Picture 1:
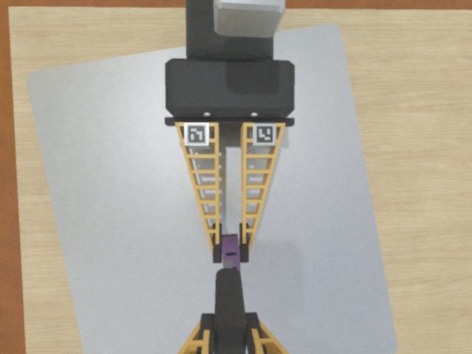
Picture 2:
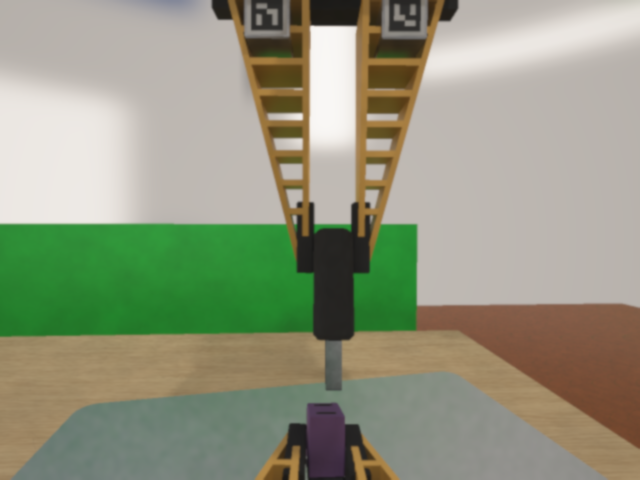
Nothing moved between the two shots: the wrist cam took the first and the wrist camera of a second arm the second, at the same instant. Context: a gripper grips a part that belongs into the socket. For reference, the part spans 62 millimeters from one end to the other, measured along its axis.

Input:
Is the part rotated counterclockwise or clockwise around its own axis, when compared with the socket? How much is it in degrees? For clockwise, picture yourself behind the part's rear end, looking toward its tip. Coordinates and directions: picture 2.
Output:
Clockwise, 4.2°
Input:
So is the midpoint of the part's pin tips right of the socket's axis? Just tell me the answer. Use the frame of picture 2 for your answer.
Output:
Yes
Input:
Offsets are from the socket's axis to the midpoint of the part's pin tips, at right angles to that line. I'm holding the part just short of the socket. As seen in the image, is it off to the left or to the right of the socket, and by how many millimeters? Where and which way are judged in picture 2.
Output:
To the right, 3 mm
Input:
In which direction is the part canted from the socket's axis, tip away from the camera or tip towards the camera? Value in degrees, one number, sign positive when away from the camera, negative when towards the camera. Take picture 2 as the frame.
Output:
0.0
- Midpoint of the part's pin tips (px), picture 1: (227, 268)
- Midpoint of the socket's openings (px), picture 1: (231, 261)
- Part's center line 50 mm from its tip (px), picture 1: (229, 326)
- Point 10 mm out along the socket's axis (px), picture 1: (232, 269)
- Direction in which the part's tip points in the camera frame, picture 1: [-0.06, -0.27, 0.96]
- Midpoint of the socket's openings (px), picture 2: (324, 408)
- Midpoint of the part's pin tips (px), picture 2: (333, 387)
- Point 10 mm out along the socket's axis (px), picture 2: (324, 381)
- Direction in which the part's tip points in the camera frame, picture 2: [-0.01, 0.97, -0.23]
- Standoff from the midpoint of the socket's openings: 8 mm
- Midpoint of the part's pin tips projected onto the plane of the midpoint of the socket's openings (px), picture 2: (333, 408)
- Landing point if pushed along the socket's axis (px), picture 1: (227, 261)
